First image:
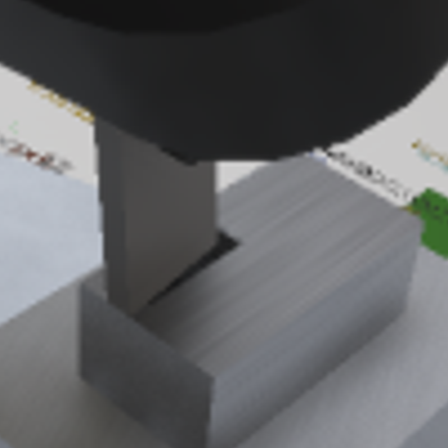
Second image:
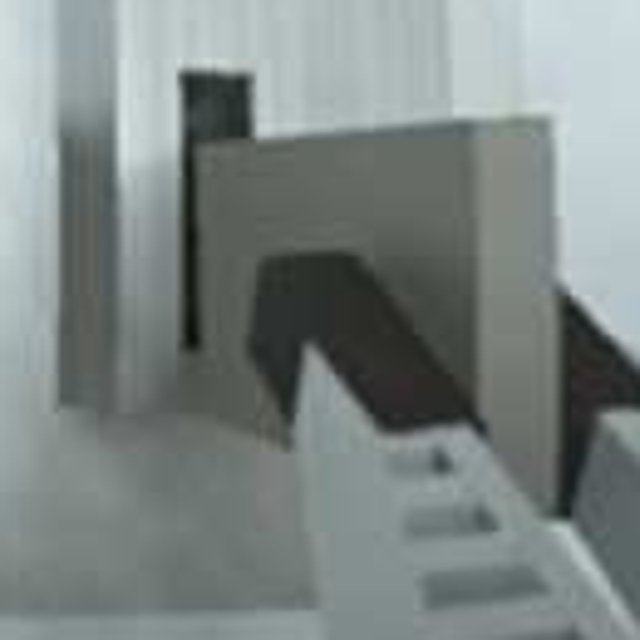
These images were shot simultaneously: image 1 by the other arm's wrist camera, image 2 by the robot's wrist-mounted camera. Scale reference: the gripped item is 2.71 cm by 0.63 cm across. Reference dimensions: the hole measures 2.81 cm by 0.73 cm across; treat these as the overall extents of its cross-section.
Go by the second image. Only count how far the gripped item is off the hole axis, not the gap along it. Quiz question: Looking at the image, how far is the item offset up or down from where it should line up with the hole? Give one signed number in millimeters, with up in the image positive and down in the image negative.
-6.8 mm
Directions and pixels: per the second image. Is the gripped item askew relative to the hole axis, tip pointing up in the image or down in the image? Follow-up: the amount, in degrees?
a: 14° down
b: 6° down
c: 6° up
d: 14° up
c
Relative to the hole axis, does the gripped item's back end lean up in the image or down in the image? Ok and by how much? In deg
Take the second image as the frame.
down, 6°
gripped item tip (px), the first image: x=163, y=273
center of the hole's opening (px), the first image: x=184, y=263
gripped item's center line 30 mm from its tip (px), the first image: x=159, y=162
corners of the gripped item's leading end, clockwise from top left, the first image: x=107, y=303, x=193, y=231, x=216, y=244, x=130, y=318
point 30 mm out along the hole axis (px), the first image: x=192, y=146
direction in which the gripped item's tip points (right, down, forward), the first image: [0.06, 0.73, 0.68]
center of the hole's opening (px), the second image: x=219, y=212
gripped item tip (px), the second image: x=228, y=279
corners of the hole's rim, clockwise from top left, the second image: x=183, y=74, x=250, y=76, x=253, y=351, x=185, y=351
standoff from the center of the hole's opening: 1.6 mm
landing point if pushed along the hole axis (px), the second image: x=223, y=280
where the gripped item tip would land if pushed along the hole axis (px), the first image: x=162, y=278
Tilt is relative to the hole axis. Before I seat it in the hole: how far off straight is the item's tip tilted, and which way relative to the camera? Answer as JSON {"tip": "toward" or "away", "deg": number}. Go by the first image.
{"tip": "away", "deg": 5}
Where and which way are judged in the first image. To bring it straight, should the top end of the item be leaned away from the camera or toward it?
Lean it 5 degrees away from the camera.
